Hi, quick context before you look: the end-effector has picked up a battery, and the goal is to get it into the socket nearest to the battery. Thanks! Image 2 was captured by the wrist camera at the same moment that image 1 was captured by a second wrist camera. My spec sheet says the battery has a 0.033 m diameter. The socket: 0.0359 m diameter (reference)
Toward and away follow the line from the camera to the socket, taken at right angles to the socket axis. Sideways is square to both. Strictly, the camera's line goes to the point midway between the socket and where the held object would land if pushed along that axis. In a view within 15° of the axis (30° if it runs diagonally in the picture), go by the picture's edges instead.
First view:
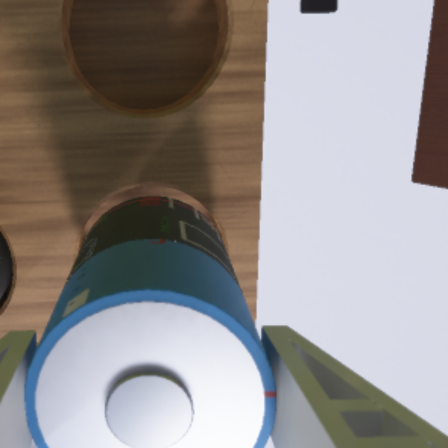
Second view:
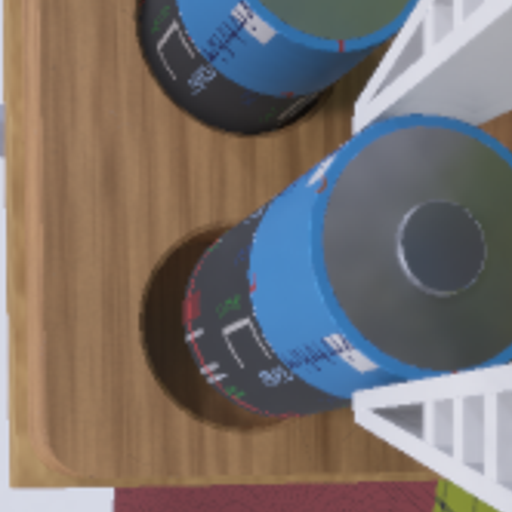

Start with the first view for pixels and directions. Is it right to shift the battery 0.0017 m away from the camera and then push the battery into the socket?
Yes. It's already straight, so go ahead.
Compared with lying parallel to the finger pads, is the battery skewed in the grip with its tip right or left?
Right
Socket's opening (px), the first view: (151, 260)
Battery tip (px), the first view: (152, 269)
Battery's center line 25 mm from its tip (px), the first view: (151, 309)
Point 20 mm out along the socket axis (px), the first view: (153, 286)
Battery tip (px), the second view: (281, 319)
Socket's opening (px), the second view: (247, 326)
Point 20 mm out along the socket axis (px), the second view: (283, 314)
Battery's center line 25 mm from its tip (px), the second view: (334, 295)
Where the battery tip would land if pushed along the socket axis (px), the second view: (256, 327)
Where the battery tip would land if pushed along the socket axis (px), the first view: (151, 253)
